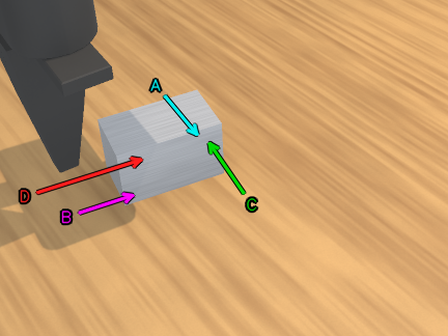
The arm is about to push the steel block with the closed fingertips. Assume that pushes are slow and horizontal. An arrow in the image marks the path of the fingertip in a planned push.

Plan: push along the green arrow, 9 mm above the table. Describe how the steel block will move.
It slides, and turns counterclockwise by about 35° (seen from above).

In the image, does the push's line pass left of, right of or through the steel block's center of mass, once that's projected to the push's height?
Right of it

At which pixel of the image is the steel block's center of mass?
(161, 146)

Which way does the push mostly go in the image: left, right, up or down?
up

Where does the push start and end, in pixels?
From (243, 192) to (209, 143)
